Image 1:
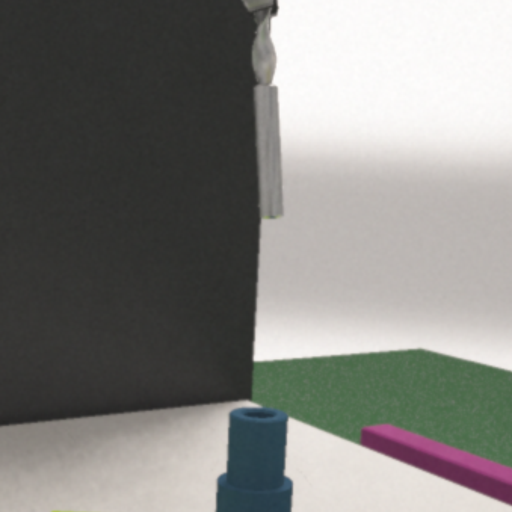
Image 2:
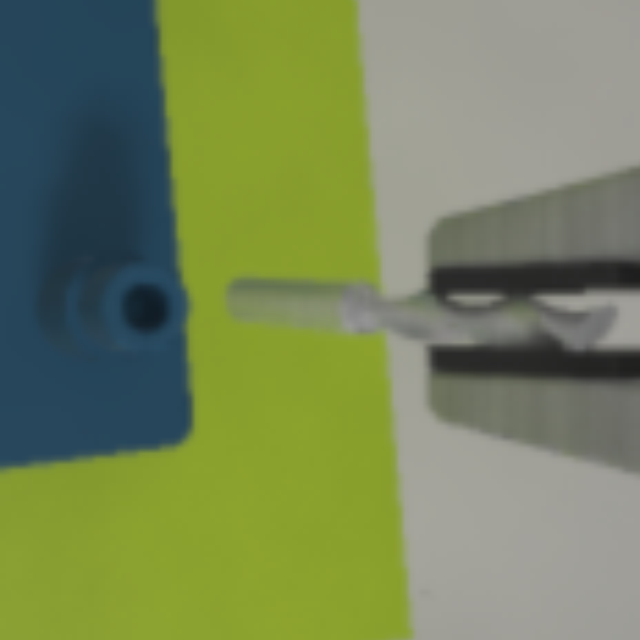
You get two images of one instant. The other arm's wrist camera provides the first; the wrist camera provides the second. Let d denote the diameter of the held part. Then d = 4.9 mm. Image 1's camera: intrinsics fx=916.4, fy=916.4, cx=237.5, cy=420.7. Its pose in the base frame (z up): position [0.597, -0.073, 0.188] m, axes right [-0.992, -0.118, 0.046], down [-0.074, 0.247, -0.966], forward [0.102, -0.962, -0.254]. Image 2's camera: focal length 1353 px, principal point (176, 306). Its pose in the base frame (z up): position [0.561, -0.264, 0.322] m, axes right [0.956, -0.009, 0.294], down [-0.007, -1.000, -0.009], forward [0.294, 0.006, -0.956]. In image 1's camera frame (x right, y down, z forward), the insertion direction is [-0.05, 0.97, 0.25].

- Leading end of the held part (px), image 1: (272, 218)
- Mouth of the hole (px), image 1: (258, 413)
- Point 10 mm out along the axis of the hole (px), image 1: (261, 367)
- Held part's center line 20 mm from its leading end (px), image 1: (267, 115)
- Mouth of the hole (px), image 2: (147, 306)
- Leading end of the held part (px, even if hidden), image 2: (242, 298)
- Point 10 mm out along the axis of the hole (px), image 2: (167, 306)
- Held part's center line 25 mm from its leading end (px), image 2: (360, 308)
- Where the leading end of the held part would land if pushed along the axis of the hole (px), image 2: (142, 302)
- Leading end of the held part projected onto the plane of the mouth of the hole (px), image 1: (261, 414)

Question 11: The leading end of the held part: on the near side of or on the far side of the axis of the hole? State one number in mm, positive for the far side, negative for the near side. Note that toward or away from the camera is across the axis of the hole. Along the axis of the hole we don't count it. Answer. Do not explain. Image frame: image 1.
-1

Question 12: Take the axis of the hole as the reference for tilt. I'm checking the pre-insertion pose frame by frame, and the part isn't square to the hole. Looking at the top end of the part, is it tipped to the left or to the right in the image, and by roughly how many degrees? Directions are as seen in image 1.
To the left, about 6°

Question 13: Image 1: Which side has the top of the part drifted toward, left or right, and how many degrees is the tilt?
Left, 6°

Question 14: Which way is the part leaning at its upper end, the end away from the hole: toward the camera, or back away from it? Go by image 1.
Back away from it

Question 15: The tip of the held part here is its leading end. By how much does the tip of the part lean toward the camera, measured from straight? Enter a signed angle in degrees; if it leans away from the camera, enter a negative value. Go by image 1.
3°
